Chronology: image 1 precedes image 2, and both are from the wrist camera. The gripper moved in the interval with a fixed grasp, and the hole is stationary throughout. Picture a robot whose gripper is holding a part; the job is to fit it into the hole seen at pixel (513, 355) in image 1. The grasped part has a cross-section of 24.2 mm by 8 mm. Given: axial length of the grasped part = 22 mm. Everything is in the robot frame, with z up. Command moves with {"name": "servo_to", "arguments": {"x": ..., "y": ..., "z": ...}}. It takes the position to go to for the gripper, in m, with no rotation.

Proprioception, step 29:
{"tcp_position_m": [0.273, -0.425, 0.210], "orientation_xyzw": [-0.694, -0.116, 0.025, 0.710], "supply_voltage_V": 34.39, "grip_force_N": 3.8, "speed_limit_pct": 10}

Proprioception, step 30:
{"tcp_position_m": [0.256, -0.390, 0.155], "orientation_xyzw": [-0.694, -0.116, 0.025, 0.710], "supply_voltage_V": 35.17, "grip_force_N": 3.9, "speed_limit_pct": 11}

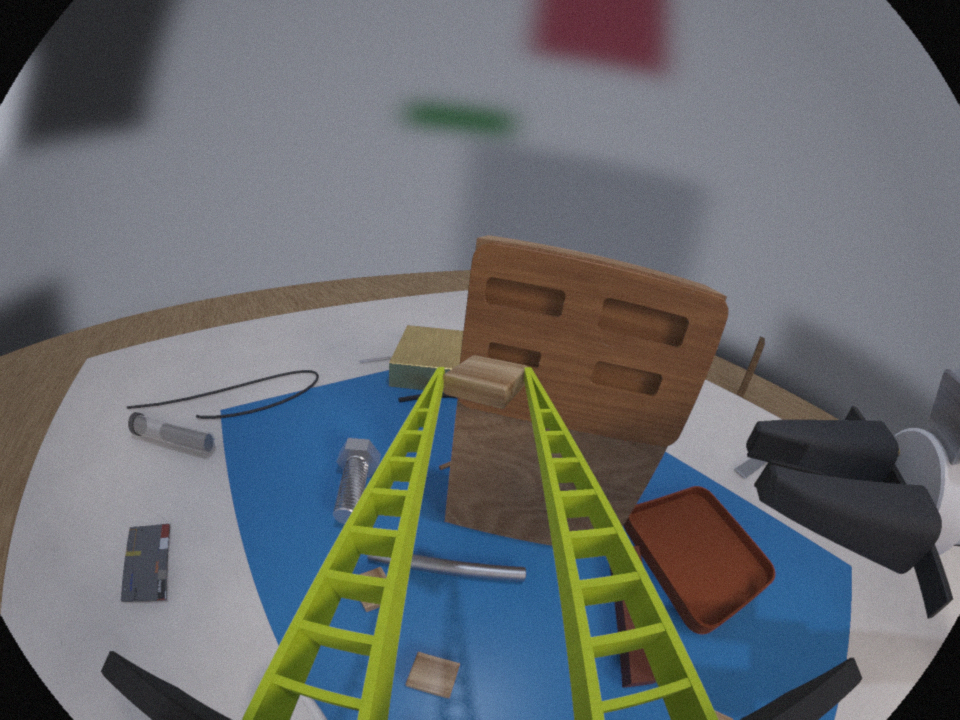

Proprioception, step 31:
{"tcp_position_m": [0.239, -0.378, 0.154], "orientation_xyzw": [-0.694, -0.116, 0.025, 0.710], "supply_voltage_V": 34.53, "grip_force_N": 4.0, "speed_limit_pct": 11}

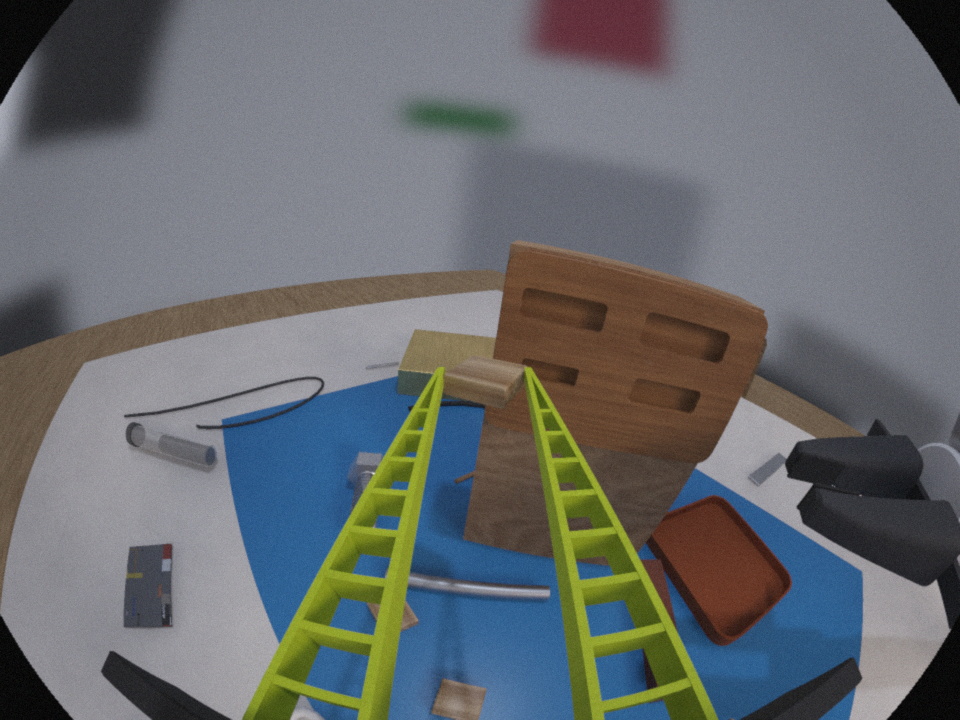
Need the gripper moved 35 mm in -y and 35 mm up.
{"name": "servo_to", "arguments": {"x": 0.239, "y": -0.413, "z": 0.189}}
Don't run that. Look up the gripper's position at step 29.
[0.273, -0.425, 0.210]
